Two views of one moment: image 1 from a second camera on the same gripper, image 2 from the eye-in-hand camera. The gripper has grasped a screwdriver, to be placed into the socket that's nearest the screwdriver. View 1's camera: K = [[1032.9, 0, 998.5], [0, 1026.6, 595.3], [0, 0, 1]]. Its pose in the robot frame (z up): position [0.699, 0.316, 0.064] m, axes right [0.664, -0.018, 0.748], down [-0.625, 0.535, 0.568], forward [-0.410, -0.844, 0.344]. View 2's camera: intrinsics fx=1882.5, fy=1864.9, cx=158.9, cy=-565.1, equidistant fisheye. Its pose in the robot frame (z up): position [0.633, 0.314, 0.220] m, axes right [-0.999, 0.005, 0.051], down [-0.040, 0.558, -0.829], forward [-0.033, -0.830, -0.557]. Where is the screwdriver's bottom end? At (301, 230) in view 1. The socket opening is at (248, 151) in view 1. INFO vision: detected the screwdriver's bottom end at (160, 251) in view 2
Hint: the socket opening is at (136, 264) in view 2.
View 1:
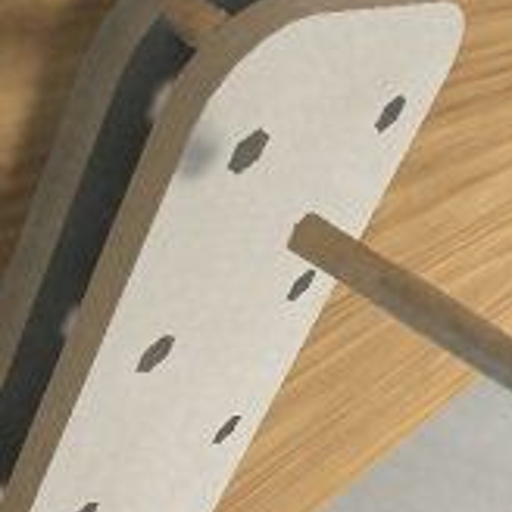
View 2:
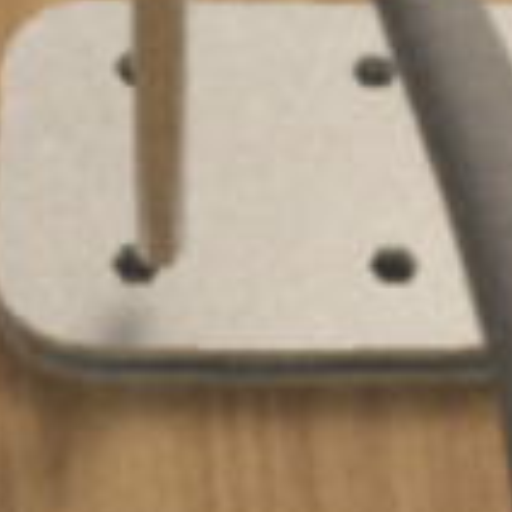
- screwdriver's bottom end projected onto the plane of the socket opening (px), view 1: (220, 174)
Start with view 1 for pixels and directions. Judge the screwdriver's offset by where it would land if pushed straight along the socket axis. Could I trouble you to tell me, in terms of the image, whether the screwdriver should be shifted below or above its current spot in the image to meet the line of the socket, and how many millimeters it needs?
Above, 4 mm
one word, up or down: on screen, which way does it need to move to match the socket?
up
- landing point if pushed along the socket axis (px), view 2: (156, 288)
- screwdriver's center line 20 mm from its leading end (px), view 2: (160, 160)
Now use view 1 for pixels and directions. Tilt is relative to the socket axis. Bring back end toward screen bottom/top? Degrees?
Toward screen bottom, 3°
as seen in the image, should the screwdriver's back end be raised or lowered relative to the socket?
it should be lowered.
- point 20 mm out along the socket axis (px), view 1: (411, 268)
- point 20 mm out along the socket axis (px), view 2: (144, 180)
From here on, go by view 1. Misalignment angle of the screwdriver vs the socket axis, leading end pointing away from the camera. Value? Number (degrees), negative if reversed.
1
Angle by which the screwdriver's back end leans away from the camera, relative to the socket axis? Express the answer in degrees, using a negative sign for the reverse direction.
-1
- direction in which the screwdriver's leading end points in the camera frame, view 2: [0.00, 0.84, 0.54]
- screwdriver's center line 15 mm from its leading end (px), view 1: (425, 309)
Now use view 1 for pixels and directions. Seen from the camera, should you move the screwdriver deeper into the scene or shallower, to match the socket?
Deeper
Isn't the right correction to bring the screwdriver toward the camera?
No
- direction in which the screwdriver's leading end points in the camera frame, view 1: [-0.78, -0.52, -0.34]
